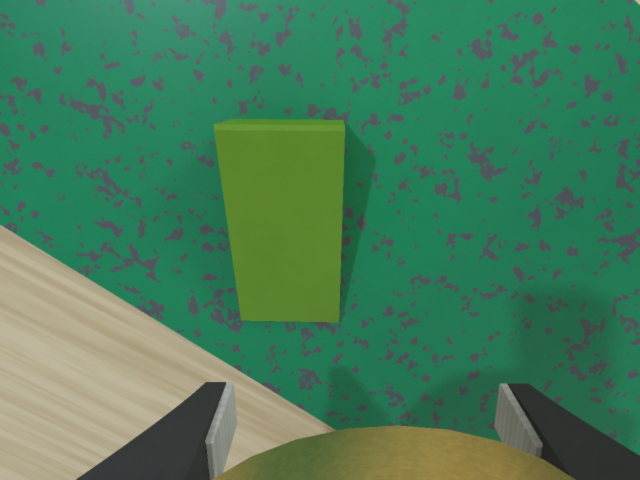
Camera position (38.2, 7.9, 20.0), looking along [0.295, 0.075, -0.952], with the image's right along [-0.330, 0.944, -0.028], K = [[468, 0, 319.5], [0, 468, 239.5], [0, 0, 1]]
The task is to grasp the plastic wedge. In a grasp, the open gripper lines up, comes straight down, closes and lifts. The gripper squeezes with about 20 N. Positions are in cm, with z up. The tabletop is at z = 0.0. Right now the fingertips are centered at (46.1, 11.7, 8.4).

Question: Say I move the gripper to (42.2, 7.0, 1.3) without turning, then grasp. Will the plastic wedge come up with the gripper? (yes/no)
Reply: yes
